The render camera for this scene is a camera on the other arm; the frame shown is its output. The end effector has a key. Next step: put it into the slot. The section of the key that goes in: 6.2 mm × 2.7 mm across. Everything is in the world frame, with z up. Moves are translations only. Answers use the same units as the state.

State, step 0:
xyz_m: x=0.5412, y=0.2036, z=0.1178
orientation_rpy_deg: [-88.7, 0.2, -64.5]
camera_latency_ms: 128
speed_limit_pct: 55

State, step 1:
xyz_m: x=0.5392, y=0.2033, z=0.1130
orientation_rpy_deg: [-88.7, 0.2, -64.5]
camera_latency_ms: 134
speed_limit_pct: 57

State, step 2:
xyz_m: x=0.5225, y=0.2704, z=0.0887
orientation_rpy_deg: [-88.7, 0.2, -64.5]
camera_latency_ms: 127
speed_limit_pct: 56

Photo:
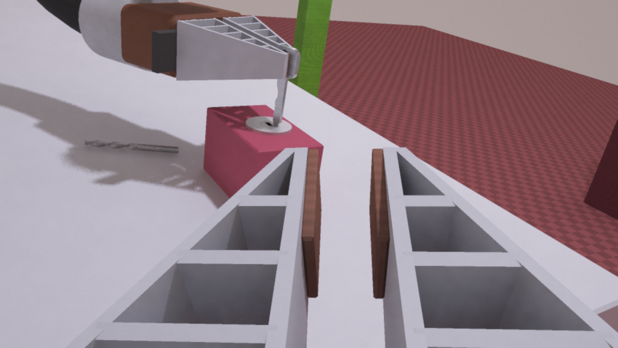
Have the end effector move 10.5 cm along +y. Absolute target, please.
x=0.5225, y=0.3754, z=0.0887
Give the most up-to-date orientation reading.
[-88.7, 0.2, -64.5]
